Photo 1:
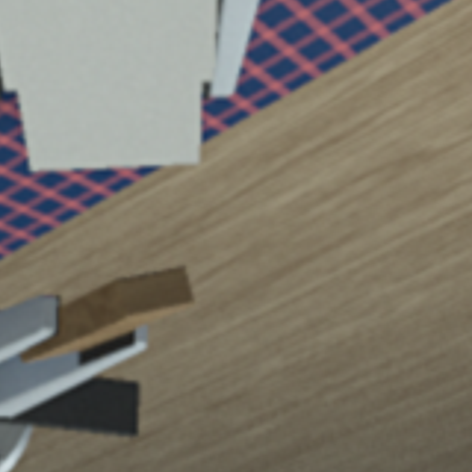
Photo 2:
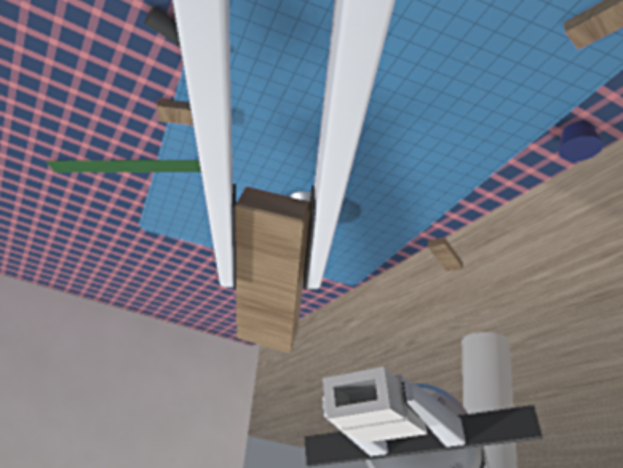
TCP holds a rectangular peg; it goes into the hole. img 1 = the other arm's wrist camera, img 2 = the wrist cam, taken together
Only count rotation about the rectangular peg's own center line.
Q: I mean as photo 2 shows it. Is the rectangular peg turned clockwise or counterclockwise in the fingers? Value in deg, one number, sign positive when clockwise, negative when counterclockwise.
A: 18
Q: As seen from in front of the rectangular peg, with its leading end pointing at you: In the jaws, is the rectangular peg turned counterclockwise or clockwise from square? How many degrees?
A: Counterclockwise, 18°
